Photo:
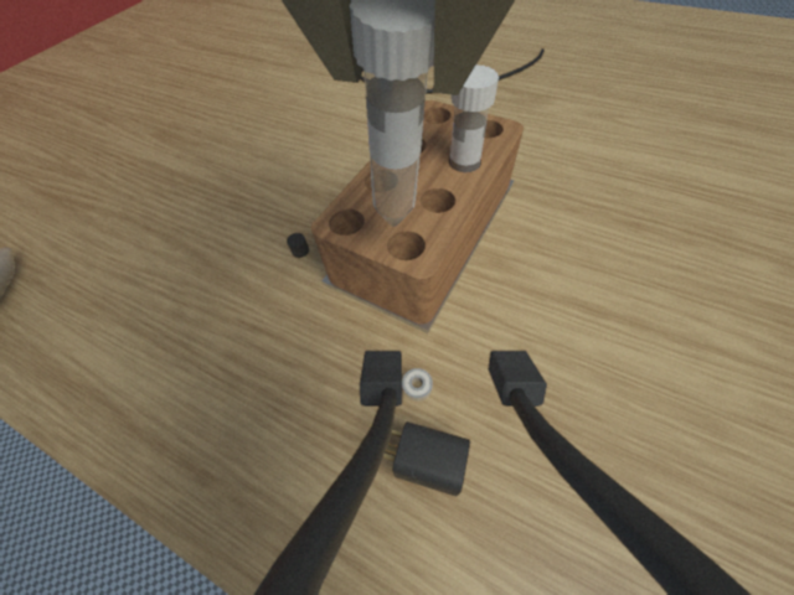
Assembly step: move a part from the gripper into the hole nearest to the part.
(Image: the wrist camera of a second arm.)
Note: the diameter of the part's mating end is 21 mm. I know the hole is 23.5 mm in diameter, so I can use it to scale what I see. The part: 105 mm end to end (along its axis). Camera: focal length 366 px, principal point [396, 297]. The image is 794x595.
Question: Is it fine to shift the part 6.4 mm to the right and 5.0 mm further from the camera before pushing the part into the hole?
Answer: No. Swing the part's tail end 3.5° to the left and 9.5° further from the camera, pivoting on its leading end. Then make that move, and slide it straight in.
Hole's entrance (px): [406, 245]
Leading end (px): [393, 222]
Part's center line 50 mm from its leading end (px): [394, 152]
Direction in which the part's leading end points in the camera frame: [-0.02, 0.40, 0.92]
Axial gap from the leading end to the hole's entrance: 25.1 mm
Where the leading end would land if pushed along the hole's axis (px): [396, 252]
